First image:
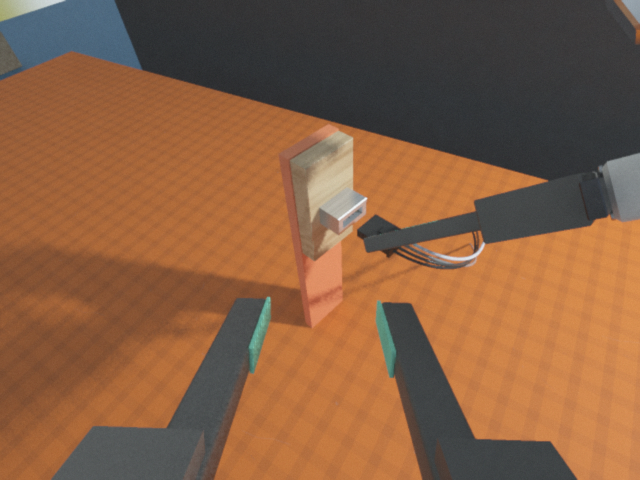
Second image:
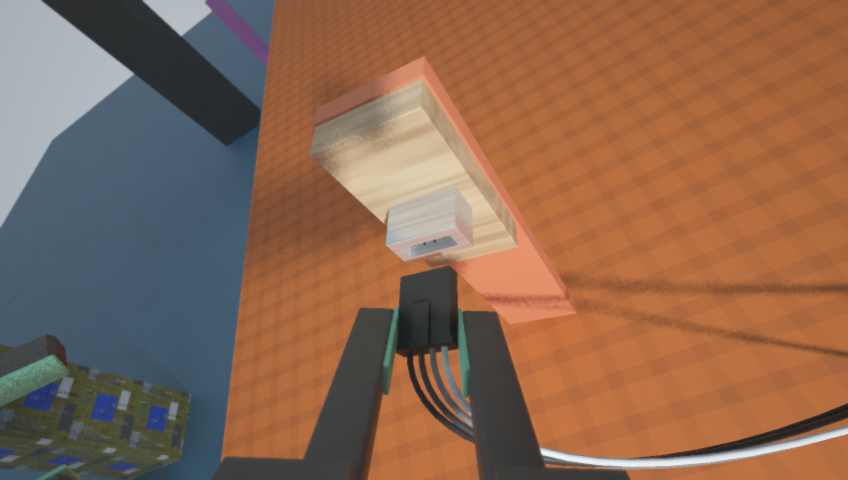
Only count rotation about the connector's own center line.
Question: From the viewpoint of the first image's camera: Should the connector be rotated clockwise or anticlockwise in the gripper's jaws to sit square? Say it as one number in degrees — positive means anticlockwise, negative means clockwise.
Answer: -29

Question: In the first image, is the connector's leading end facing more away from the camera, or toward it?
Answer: Away

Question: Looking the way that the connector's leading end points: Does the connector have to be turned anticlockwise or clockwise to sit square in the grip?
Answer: Clockwise

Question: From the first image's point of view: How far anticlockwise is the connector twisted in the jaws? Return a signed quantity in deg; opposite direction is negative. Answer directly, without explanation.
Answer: 29

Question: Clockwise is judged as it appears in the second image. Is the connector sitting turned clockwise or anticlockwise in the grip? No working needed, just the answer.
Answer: Anticlockwise
